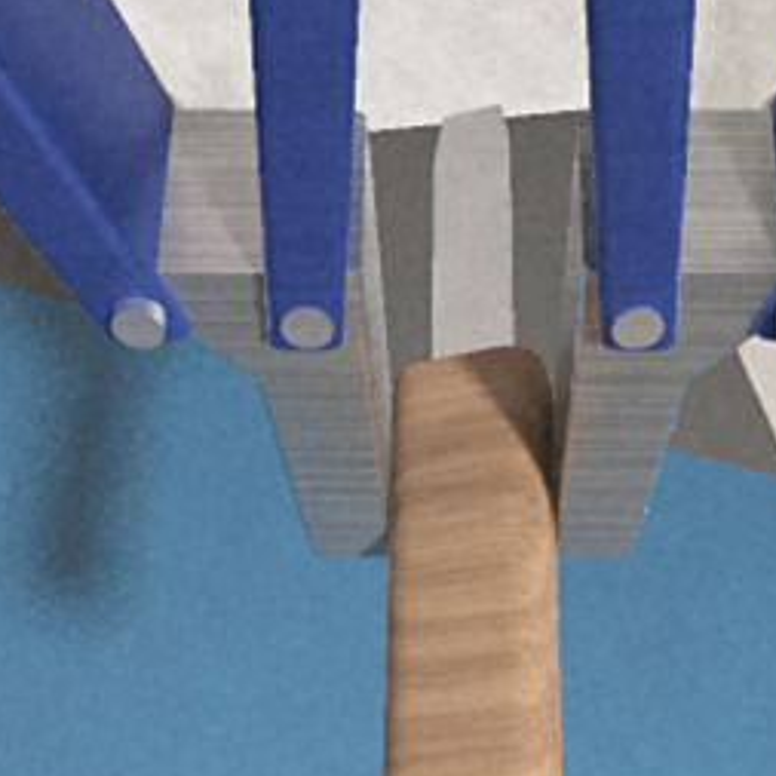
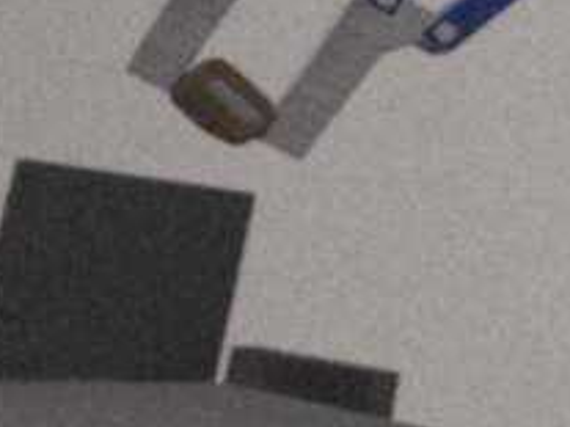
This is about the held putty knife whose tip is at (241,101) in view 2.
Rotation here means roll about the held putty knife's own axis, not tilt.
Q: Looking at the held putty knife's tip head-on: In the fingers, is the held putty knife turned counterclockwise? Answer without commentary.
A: no
